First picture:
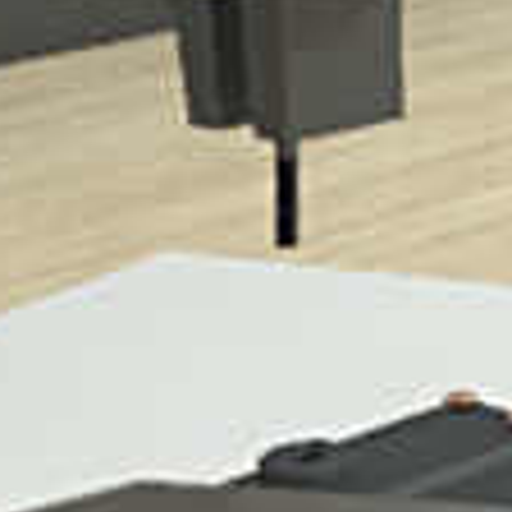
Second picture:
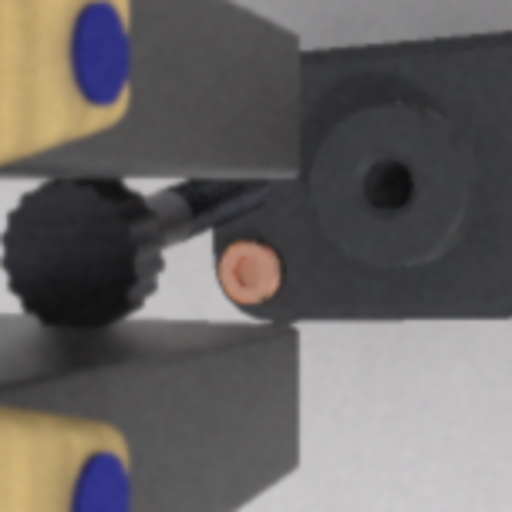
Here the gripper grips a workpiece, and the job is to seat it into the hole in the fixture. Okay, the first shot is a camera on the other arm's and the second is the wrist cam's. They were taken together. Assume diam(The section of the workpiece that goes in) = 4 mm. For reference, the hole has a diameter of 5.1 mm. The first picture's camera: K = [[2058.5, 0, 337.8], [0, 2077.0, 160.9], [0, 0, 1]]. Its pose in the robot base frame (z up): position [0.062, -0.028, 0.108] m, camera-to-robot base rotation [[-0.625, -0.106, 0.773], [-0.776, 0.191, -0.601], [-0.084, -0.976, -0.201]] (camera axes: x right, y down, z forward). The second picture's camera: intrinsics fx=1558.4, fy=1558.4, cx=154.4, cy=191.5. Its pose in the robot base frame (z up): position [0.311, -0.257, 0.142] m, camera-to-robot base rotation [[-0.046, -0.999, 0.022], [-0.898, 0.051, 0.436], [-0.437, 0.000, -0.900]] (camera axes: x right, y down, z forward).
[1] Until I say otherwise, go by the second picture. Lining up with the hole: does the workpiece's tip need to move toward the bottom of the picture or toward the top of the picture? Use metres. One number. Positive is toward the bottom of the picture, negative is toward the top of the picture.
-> -0.0001
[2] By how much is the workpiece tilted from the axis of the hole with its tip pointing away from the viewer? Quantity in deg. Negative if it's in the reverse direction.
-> 0
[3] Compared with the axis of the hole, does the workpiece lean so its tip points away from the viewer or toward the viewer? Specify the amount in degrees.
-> 0°
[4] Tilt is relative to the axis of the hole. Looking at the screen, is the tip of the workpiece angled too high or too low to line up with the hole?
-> Too high
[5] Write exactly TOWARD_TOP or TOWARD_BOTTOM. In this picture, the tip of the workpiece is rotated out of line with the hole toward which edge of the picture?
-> TOWARD_TOP
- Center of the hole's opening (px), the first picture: (306,455)
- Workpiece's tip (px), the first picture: (286,245)
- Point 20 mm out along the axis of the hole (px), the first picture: (295,333)
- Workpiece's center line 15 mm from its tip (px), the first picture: (287,153)
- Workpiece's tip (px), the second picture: (248,184)
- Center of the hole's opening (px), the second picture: (385,185)
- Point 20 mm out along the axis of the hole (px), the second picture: (313,184)
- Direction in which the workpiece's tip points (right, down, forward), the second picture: [0.43, -0.16, 0.89]
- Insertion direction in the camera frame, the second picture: [0.44, 0.00, 0.90]
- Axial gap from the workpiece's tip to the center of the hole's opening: 0.0342 m
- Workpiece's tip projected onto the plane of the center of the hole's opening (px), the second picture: (384,186)
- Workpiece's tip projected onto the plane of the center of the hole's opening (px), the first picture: (306,455)
